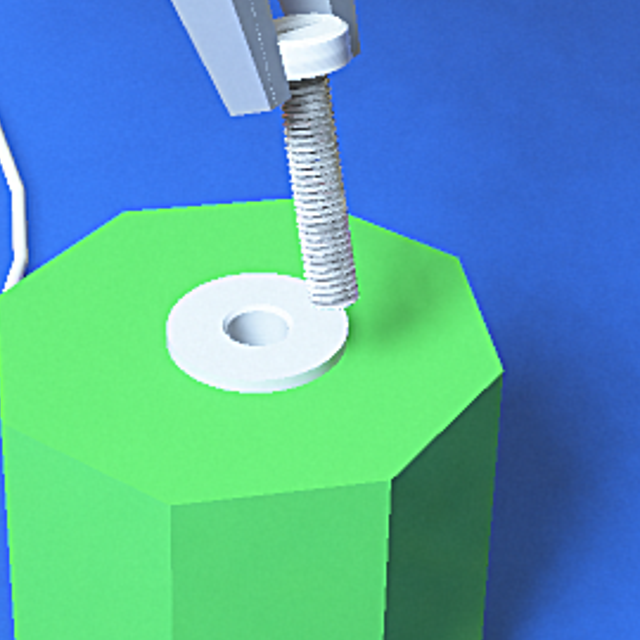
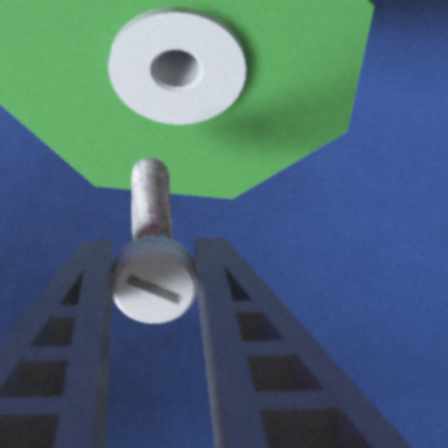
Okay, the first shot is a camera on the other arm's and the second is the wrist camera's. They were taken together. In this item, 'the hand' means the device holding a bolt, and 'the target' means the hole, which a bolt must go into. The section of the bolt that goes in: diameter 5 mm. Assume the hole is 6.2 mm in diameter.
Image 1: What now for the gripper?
Tilt the bolt's rear end 9 degrees to the right and 11 degrees nearer to the camera, pivoting on its leading end. Move the bolt 7.4 mm to the left and 8.1 mm further from the camera. Then push it straight in.
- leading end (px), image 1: (334, 300)
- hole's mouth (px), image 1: (258, 324)
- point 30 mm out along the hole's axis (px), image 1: (260, 65)
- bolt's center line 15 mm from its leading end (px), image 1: (313, 154)
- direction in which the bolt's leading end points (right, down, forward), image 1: [0.10, 0.95, 0.30]
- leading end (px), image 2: (150, 173)
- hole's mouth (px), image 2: (176, 70)
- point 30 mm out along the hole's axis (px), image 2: (162, 227)
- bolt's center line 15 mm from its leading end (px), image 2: (152, 231)
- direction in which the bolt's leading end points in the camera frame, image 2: [0.03, -0.40, 0.92]
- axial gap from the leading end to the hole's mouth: 8.8 mm
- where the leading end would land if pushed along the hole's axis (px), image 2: (154, 131)
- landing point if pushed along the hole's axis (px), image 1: (332, 374)
